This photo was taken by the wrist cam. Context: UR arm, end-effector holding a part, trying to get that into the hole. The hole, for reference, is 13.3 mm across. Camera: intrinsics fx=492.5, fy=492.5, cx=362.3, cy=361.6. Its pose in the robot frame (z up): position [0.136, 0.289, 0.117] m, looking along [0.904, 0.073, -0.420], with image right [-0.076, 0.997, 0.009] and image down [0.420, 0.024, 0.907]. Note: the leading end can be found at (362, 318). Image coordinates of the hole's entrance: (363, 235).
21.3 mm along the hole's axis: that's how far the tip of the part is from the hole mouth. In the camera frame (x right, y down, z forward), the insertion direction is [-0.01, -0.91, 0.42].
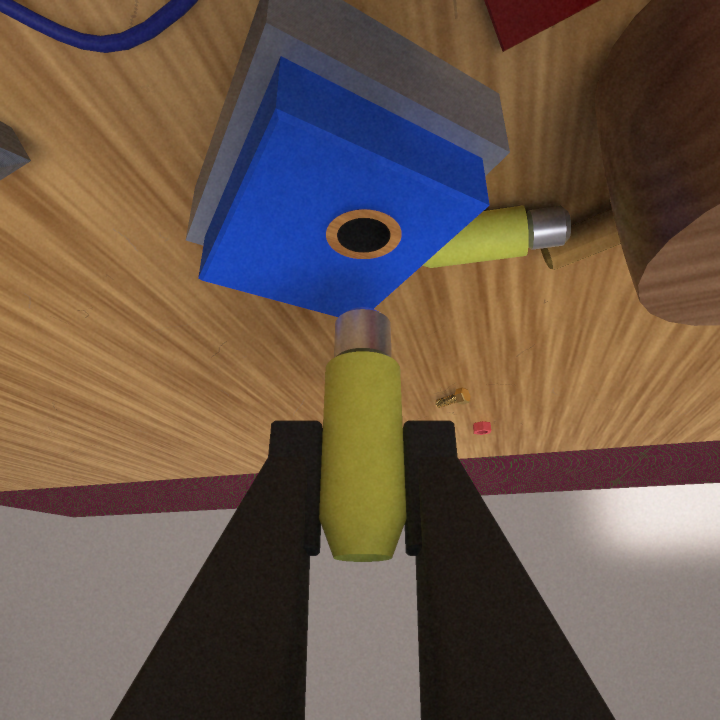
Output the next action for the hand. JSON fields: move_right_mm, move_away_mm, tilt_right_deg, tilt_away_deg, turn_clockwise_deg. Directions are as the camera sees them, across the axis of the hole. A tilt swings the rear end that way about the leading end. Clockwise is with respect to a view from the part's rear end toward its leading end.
{"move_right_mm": 0.5, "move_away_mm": -3.9, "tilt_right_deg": 0, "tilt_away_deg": 4, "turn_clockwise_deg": 0}

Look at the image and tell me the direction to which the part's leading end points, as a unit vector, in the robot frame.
[0.07, 0.01, -1.00]

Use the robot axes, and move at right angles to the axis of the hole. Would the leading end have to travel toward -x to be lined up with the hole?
Yes

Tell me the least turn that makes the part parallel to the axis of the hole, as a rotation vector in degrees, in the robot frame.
[-1, 4, 0]
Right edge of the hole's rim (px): (390, 235)
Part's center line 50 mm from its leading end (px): (362, 538)
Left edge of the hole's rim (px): (337, 236)
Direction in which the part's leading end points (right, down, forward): [0.00, -0.87, 0.49]
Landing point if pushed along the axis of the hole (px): (362, 245)
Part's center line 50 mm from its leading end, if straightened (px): (365, 541)
